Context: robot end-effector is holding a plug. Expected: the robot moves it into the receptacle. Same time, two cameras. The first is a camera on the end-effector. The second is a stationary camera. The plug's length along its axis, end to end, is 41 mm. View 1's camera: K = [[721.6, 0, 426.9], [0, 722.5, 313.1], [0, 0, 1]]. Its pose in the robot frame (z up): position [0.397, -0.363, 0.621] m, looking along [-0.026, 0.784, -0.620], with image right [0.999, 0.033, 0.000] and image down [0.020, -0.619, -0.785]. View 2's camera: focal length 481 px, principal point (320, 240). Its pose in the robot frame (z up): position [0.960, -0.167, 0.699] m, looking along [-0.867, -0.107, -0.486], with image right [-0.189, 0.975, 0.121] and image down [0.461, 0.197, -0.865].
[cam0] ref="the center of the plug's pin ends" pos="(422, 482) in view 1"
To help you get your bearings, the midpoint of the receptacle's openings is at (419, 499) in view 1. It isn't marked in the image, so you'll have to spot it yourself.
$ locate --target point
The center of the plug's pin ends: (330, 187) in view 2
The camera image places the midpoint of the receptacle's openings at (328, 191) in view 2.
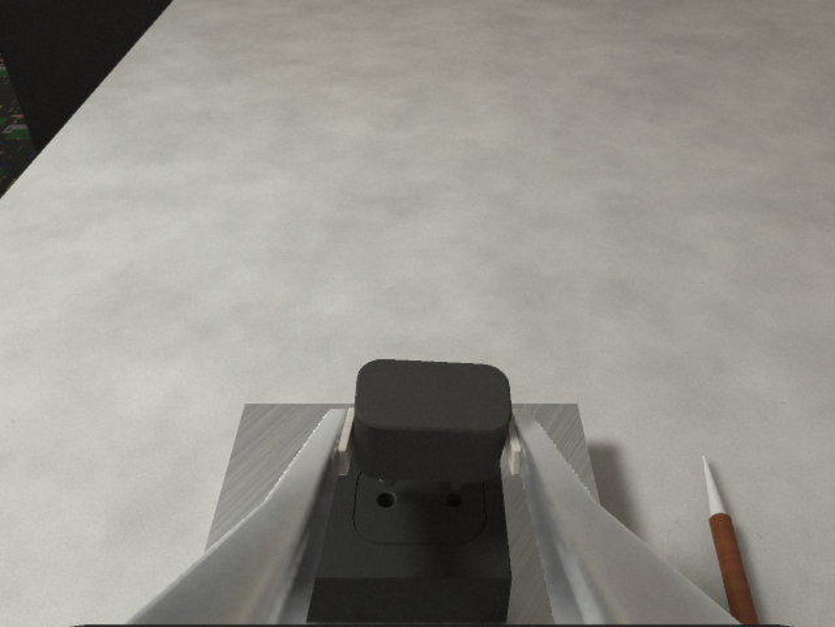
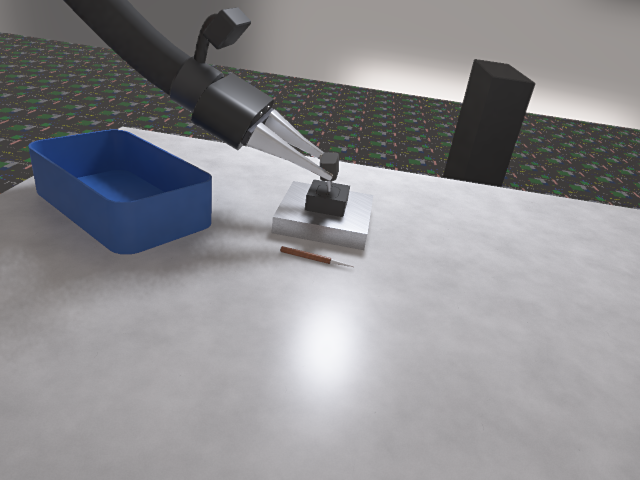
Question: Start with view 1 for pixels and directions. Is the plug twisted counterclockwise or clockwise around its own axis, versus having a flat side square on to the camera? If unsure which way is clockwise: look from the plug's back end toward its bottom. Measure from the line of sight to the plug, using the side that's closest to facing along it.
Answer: counterclockwise
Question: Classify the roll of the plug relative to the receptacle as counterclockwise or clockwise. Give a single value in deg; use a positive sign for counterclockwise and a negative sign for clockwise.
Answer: 0
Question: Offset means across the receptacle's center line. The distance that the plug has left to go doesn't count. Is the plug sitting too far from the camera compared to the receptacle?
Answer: Yes
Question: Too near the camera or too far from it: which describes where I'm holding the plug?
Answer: Too far from it.
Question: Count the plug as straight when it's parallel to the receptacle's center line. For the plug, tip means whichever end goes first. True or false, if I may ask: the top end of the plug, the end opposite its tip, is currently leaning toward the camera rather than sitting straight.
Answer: True
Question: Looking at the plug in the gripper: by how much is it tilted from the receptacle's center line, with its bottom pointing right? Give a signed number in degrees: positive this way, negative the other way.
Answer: -4
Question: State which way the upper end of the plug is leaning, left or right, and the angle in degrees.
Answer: Right, 4 degrees
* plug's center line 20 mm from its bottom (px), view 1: (427, 443)
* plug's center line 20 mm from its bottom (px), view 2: (329, 173)
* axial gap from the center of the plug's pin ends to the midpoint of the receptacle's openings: 4.9 mm
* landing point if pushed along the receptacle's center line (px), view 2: (329, 191)
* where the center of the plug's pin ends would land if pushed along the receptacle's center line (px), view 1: (422, 493)
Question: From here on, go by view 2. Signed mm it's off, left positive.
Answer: -1.8 mm
